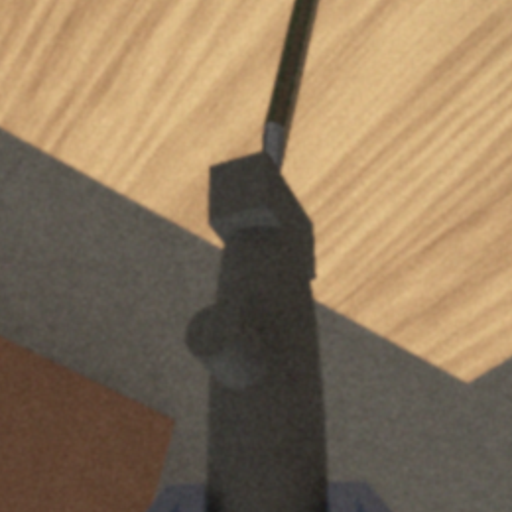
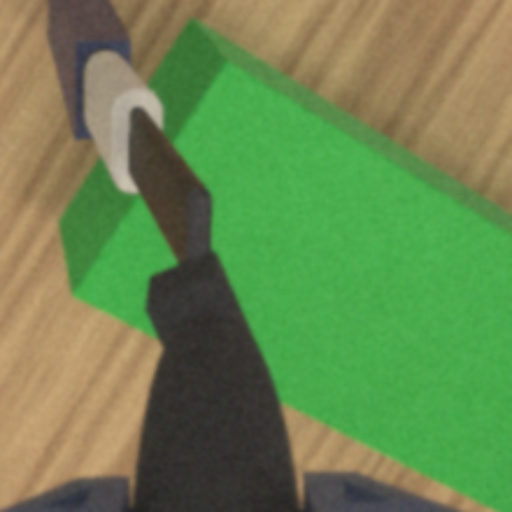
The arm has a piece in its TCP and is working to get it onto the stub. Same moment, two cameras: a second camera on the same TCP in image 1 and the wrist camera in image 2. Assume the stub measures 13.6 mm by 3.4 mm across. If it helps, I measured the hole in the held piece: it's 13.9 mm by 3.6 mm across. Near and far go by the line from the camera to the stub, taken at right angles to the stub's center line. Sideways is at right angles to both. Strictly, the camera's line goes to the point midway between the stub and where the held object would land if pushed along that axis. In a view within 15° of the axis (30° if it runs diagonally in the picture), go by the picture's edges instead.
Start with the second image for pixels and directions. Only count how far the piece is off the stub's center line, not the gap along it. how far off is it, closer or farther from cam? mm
farther, 5.8 mm

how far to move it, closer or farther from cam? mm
closer, 5.8 mm

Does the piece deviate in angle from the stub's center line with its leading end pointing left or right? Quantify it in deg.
right, 10 degrees

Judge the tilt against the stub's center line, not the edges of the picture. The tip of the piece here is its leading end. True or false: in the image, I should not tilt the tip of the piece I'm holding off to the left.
False

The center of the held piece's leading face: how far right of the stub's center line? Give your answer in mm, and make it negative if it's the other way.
-4.6

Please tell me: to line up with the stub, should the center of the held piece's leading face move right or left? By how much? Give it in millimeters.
right, 4.6 mm

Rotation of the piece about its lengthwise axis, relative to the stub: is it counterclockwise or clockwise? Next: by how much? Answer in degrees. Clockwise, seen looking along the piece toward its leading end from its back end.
counterclockwise, 24 degrees

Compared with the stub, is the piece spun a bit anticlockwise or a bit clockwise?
anticlockwise
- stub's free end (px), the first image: (271, 155)
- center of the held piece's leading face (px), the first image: (263, 196)
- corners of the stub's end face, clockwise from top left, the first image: (267, 129), (277, 131), (275, 179), (264, 178)
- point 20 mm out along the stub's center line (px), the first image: (247, 256)
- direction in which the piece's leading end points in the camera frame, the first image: [0.00, -0.82, 0.57]
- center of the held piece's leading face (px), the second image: (212, 332)
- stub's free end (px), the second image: (200, 239)
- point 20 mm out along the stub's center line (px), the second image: (233, 290)
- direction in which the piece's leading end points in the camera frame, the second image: [0.00, -0.18, 0.98]
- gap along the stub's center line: 14.0 mm
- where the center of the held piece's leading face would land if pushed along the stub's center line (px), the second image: (191, 292)
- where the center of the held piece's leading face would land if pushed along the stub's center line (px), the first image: (279, 125)

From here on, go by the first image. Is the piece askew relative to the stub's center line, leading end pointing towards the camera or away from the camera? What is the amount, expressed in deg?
away, 2 degrees

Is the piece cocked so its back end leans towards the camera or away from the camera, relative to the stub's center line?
towards
